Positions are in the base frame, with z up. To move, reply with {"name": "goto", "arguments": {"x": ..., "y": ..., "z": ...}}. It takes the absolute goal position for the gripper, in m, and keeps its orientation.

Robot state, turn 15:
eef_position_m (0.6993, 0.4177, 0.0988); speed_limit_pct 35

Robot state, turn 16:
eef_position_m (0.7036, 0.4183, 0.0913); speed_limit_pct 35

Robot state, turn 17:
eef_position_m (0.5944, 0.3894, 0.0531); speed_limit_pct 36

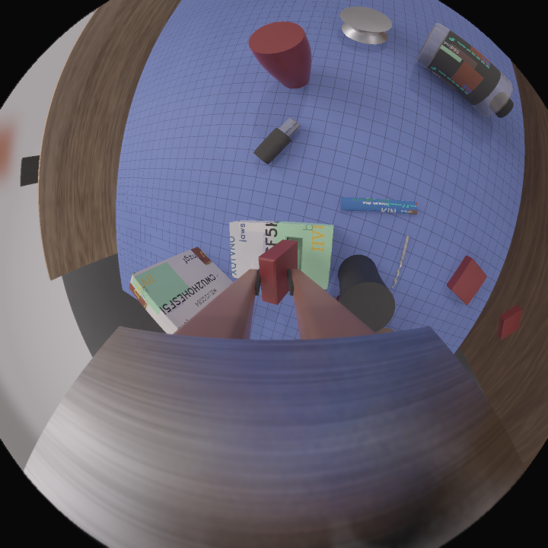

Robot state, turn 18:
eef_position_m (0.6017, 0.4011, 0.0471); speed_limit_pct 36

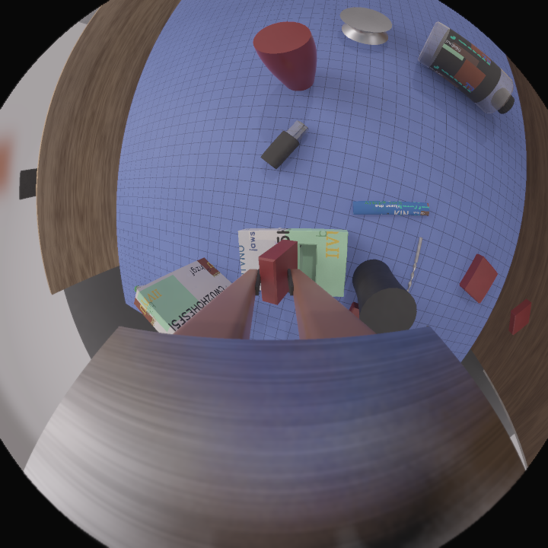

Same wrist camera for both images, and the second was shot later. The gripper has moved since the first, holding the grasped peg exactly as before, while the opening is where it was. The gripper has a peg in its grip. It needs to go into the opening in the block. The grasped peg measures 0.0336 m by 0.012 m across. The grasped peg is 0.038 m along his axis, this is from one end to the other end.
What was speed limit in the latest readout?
36%
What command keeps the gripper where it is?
{"name": "goto", "arguments": {"x": 0.6017, "y": 0.4011, "z": 0.0471}}
